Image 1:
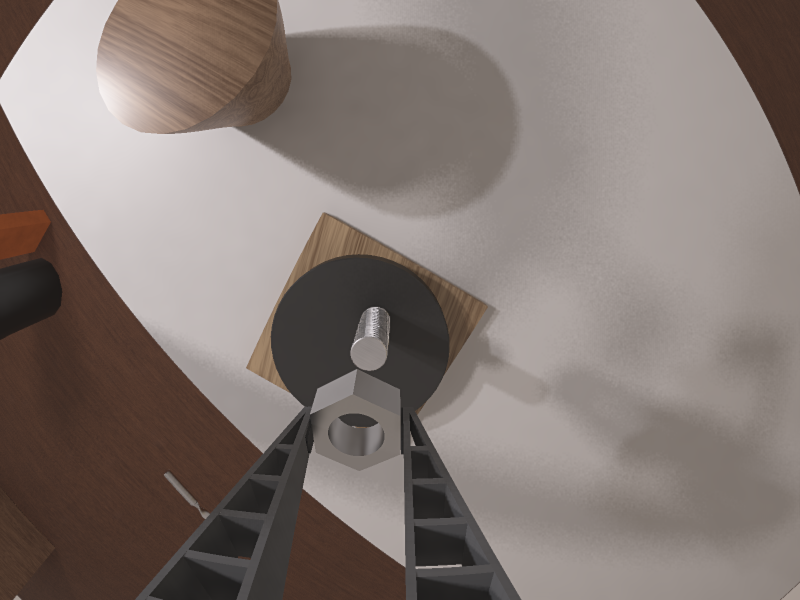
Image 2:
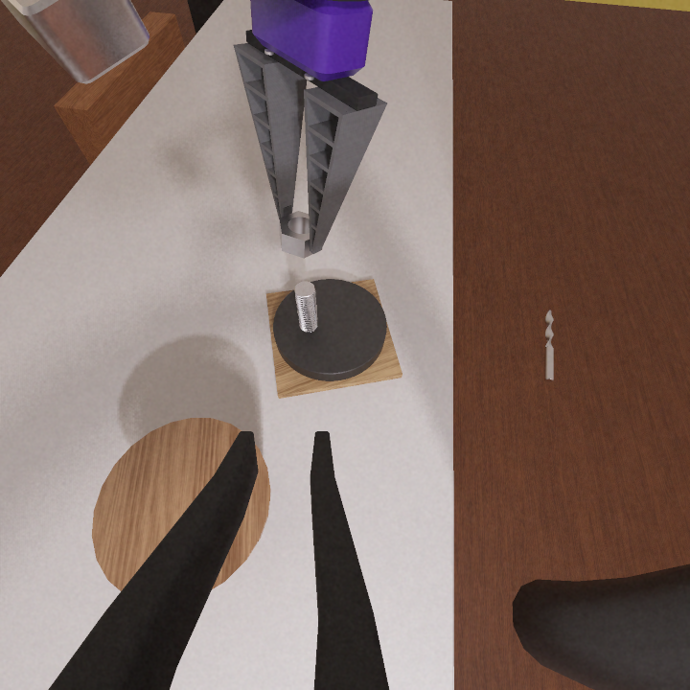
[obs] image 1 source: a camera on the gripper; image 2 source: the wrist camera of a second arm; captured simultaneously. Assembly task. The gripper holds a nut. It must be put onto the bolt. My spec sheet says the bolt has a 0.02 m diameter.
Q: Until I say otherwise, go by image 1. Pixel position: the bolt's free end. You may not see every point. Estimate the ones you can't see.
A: [368, 354]

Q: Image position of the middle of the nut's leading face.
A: [359, 408]

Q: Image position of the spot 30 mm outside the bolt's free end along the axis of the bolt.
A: [363, 378]

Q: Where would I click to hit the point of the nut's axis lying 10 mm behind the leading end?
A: [357, 423]

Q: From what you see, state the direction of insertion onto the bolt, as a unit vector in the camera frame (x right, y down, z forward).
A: [-0.01, -0.23, 0.97]

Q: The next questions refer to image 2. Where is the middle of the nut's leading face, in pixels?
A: [300, 243]

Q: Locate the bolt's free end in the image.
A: [304, 288]

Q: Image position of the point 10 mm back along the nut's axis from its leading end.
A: [301, 232]

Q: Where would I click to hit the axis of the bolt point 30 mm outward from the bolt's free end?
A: [302, 266]

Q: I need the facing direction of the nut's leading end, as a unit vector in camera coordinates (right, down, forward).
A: [-0.13, 0.58, 0.81]

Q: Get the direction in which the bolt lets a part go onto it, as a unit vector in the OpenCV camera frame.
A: [-0.03, 0.50, 0.87]

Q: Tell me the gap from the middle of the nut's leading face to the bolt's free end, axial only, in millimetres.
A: 56.7 mm

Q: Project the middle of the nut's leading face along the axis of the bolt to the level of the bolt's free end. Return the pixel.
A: [305, 287]

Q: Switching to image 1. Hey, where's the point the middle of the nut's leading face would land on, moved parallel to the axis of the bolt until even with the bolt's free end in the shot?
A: [369, 356]

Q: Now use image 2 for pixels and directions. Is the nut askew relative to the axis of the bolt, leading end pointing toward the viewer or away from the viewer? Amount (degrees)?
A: Toward, 5°

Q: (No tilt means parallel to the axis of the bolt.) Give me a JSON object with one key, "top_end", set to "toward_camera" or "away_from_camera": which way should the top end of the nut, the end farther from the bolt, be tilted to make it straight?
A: {"top_end": "toward_camera"}

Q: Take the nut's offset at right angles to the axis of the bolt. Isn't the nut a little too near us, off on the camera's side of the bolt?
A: No

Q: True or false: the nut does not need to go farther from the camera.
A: True

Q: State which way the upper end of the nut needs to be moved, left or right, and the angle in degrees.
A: Left, 7 degrees

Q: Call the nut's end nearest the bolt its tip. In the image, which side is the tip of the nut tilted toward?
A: Left
